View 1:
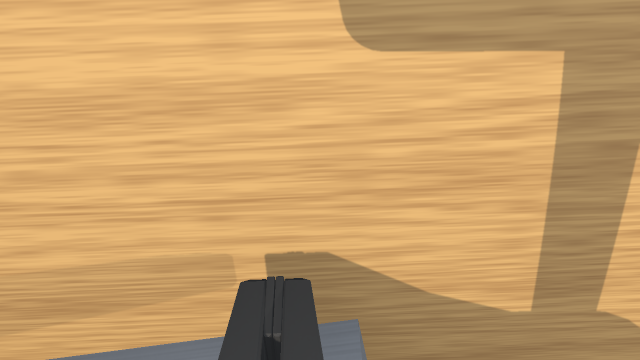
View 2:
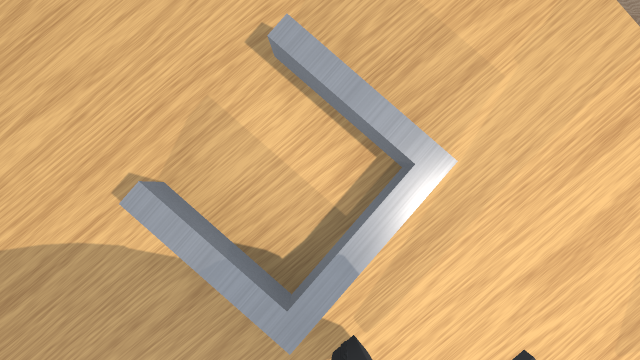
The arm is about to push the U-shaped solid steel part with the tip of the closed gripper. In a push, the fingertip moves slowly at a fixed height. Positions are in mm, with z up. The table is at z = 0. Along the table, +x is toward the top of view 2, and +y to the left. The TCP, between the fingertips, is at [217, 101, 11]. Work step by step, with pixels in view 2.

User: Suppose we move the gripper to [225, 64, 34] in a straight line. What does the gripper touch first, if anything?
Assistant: Path of the gripper's tip: [349, 351] to [424, 355]
Height above the table: 11 mm to 34 mm
Nothing is in the way.
Answer: Nothing
